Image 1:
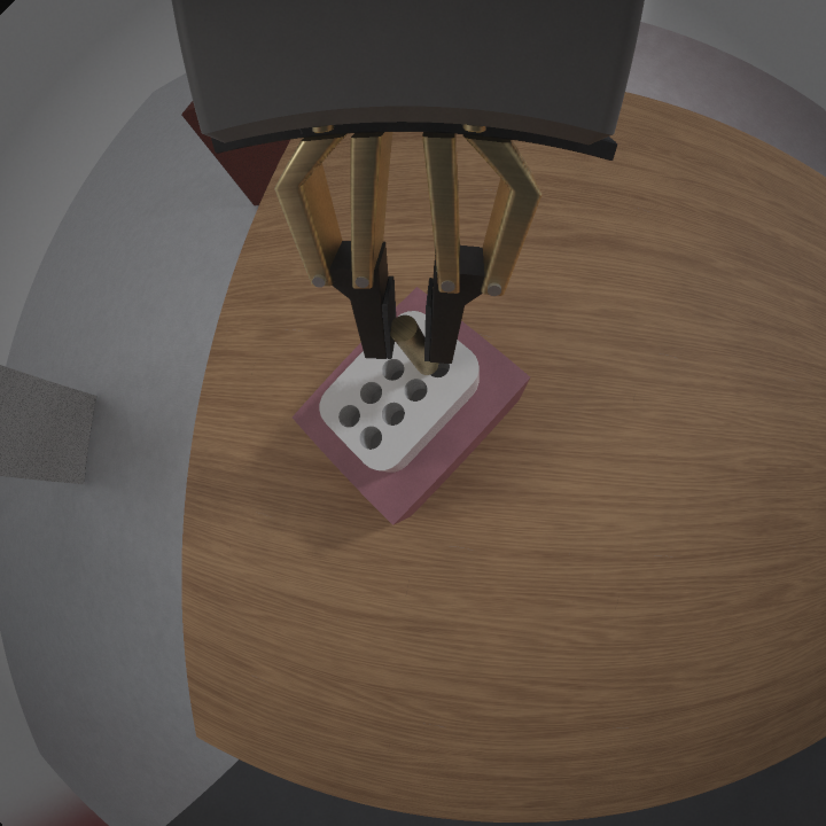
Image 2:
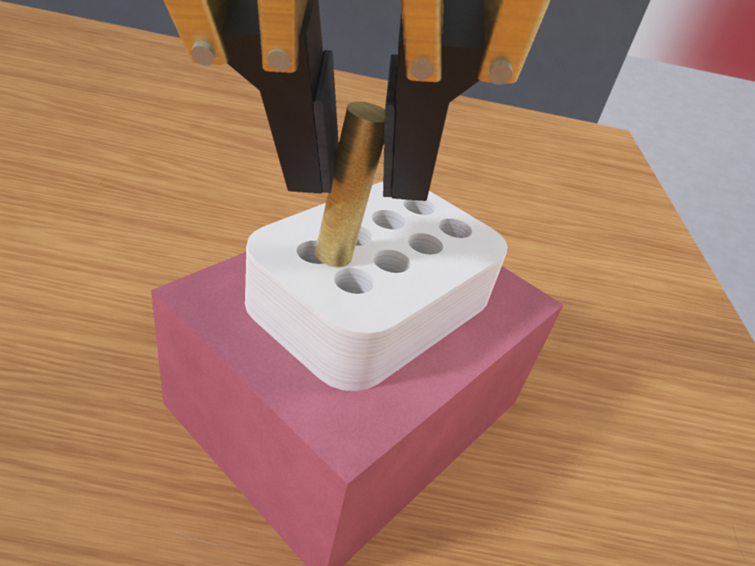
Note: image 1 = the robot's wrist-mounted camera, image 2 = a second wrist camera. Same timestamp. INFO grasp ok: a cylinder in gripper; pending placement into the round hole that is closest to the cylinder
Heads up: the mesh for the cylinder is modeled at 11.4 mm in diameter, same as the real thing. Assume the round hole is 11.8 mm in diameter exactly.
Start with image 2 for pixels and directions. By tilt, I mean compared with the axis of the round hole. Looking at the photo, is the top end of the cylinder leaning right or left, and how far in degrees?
Right, 4°
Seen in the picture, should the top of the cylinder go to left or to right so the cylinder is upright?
left
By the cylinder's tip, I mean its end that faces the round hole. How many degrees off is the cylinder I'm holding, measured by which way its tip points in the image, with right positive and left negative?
-4°
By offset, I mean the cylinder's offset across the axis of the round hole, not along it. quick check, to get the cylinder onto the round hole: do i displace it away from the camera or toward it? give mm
away from the camera, 1.0 mm
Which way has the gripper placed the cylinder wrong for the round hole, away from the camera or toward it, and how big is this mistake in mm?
Toward the camera, 1.0 mm.
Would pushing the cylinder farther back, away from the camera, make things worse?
No
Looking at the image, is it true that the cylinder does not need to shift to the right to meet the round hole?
Yes
